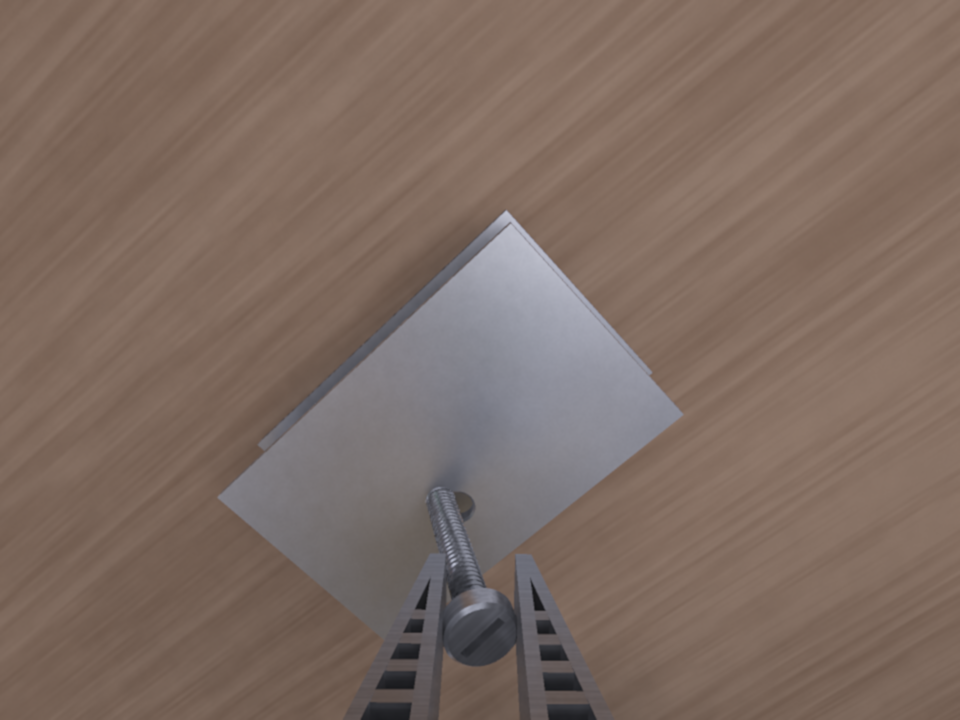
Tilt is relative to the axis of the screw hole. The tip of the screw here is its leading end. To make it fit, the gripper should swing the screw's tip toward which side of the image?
Right

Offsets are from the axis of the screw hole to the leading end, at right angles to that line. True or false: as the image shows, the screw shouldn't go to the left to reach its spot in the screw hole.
True

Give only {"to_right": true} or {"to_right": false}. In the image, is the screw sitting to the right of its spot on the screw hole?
{"to_right": false}

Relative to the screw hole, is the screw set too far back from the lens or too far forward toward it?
Too far forward toward the lens, 2.5 mm.
